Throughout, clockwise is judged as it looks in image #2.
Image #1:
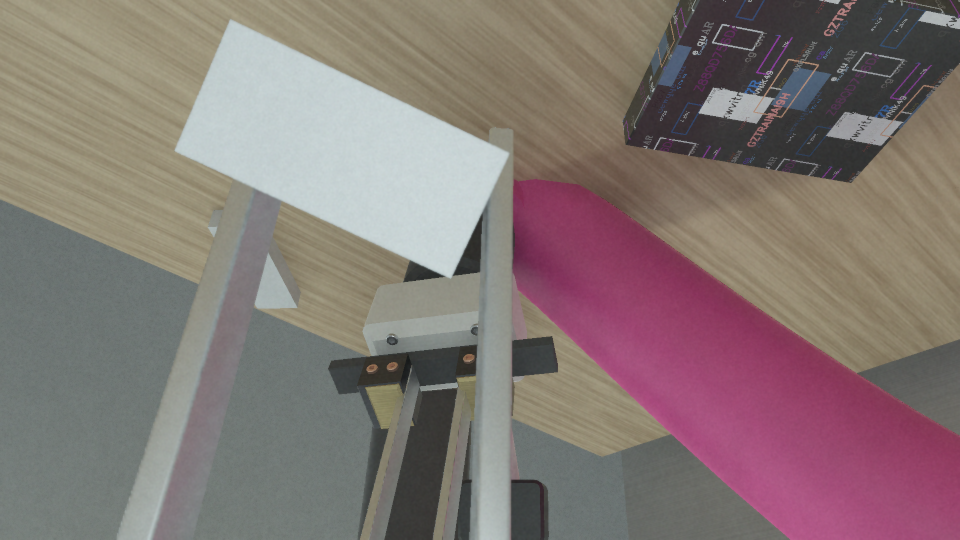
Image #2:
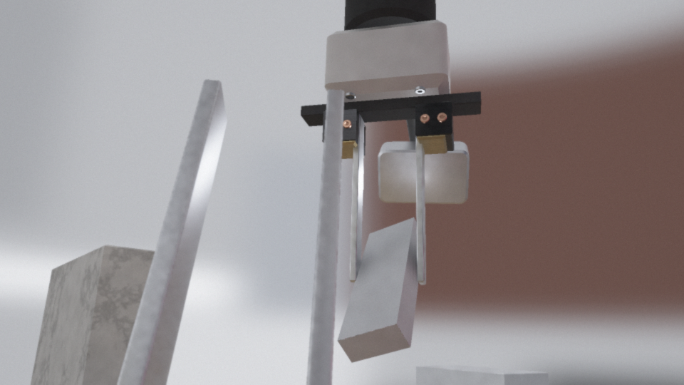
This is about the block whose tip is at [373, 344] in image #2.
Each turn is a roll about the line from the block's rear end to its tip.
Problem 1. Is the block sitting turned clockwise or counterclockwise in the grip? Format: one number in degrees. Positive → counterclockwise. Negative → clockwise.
21
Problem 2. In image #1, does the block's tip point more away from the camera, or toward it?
Away
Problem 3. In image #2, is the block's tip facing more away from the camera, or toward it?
Toward
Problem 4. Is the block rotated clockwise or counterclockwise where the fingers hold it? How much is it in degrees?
Counterclockwise, 21 degrees
